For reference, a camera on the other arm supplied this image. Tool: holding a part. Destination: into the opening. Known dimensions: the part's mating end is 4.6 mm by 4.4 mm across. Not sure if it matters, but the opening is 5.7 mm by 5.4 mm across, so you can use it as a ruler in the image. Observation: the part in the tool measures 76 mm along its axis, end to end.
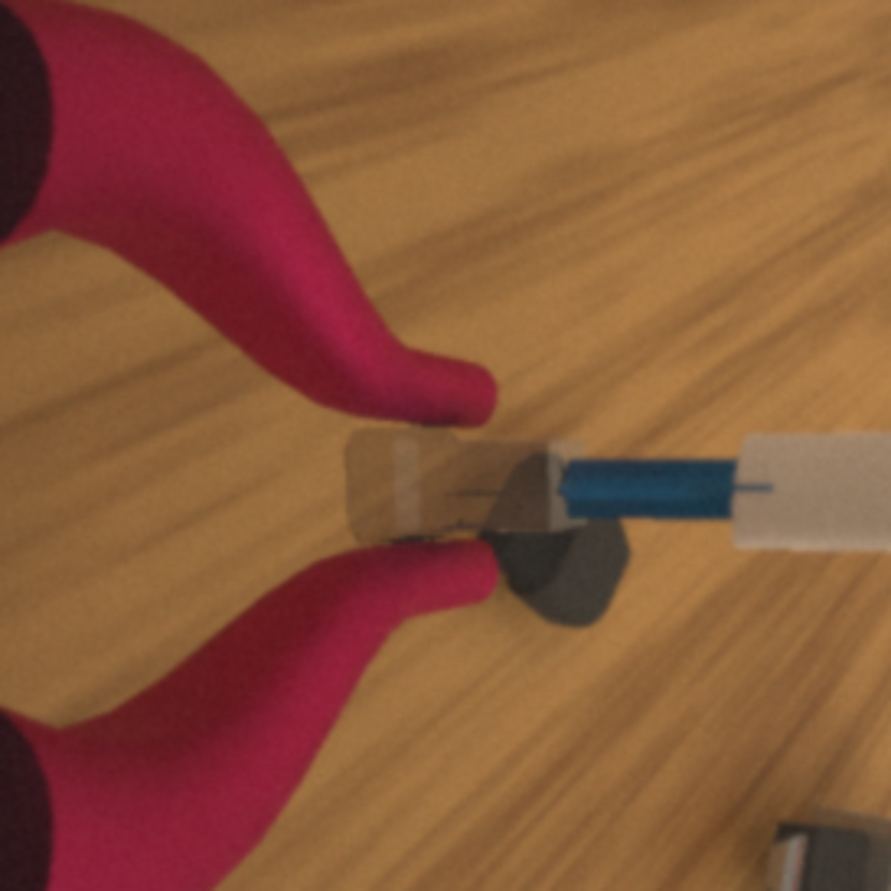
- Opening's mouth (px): [568, 483]
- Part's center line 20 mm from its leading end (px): [821, 490]
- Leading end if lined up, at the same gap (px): [693, 483]
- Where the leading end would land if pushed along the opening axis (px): [409, 489]
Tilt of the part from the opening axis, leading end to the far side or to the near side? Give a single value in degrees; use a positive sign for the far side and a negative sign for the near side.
1
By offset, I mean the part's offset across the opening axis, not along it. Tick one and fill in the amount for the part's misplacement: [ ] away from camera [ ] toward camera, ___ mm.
Toward camera, 30.1 mm
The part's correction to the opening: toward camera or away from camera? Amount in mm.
Away from camera, 30.1 mm.
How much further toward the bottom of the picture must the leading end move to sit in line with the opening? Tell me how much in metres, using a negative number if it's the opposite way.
-0.0005
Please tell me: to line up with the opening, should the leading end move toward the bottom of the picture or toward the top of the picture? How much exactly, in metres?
Up, 0.0005 m
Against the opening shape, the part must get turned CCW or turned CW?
CCW
